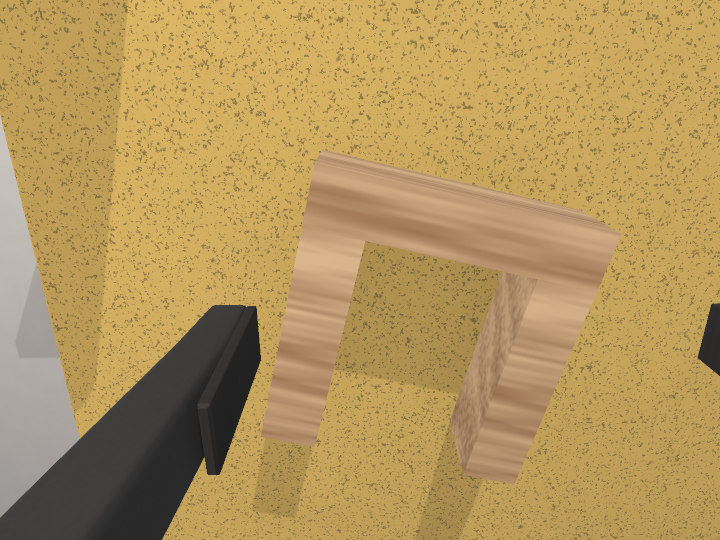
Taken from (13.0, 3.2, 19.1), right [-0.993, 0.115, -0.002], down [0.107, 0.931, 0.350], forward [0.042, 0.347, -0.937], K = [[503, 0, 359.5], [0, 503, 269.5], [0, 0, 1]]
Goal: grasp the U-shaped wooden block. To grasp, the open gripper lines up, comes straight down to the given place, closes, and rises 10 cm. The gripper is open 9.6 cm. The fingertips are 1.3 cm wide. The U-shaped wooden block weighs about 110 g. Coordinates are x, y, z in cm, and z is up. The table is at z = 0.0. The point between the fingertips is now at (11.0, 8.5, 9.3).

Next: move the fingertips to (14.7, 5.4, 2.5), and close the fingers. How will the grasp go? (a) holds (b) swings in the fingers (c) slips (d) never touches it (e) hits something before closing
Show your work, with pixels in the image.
Open fingertips: (170, 161) and (464, 159)
Their height above the table: 2.5 cm
Way in: clear.
The fingers overlap it by 0.9 cm from their tips.
They meet a corner or a slope.
That's too steep for friction to hold.
Answer: c
